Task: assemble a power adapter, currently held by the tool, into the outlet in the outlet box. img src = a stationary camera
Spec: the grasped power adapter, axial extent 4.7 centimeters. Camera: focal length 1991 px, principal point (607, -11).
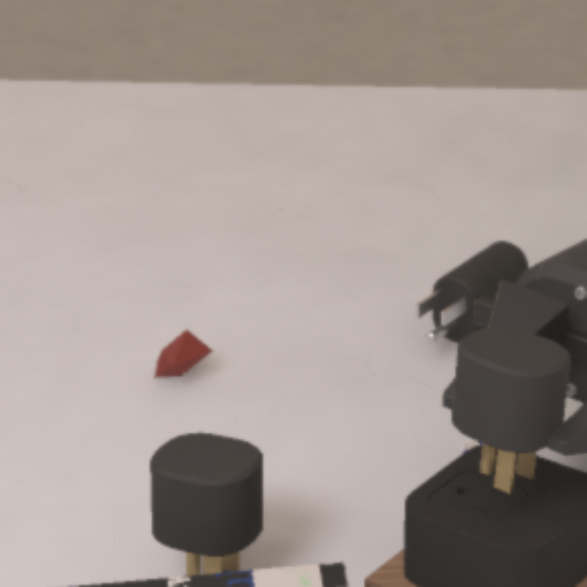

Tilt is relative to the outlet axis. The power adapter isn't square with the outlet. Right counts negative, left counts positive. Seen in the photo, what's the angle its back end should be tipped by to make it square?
4°

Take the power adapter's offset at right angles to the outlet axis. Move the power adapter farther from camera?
Yes

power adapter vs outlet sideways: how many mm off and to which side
8 mm, right
